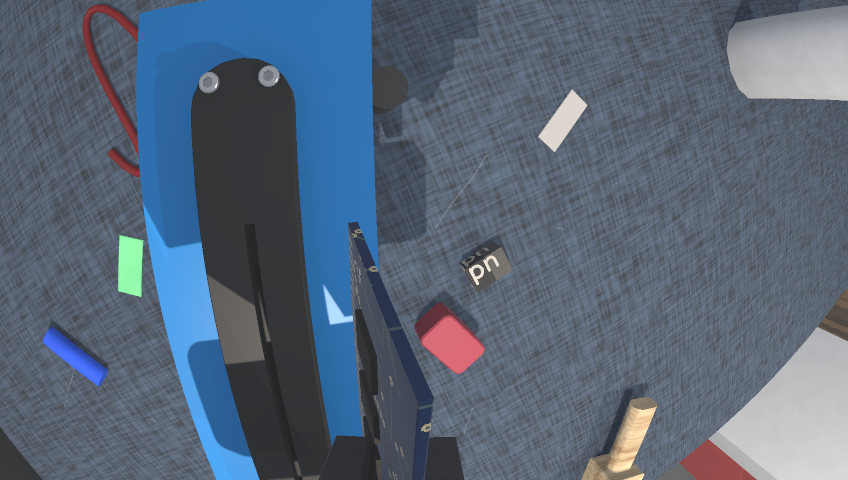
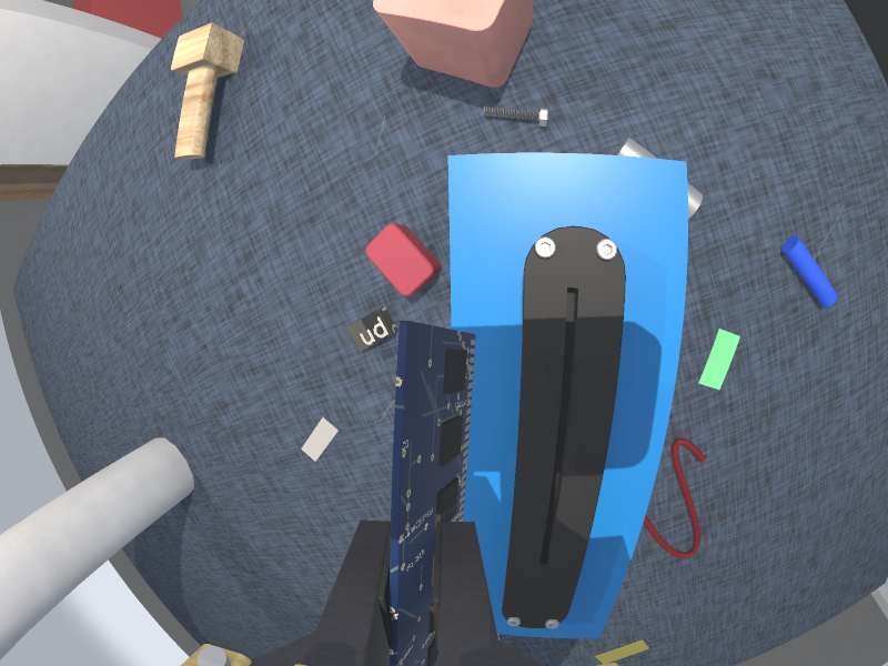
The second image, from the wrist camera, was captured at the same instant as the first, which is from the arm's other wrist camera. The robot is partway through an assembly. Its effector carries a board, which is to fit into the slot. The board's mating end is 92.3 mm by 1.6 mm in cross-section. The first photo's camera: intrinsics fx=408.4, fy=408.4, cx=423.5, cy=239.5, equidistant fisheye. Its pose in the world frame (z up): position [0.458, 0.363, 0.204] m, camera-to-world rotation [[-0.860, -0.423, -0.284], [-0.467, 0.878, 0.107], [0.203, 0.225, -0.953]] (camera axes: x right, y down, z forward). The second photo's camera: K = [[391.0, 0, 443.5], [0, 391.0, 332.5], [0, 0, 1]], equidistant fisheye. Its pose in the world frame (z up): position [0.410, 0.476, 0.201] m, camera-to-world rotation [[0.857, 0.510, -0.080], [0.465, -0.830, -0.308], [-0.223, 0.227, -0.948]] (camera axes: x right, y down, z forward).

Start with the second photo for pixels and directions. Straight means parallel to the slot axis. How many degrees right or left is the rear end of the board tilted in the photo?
8° left.

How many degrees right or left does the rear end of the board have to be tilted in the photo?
8° right.

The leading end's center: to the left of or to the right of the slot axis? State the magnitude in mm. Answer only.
left, 24.6 mm

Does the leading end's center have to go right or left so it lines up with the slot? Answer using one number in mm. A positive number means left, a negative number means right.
-24.6

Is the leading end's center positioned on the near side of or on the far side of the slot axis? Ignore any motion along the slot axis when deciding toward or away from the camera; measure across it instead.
far side

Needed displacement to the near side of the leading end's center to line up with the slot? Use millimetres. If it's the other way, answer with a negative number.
8.8

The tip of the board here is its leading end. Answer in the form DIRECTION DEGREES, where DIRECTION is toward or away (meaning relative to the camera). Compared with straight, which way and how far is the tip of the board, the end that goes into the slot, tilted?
away 16
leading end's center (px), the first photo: (362, 401)
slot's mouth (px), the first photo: (274, 384)
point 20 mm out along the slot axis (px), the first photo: (265, 426)
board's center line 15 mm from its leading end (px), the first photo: (378, 454)
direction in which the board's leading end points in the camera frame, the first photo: [-0.32, -0.47, 0.82]
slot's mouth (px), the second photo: (560, 452)
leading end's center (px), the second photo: (460, 517)
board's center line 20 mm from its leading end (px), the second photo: (431, 552)
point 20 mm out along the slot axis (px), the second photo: (563, 493)
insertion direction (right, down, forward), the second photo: [0.22, -0.23, 0.95]
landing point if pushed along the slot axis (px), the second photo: (474, 470)
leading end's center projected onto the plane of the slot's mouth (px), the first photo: (356, 354)

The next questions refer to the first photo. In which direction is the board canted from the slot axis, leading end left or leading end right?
left

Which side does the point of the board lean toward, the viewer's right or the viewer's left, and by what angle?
The viewer's left, 10°
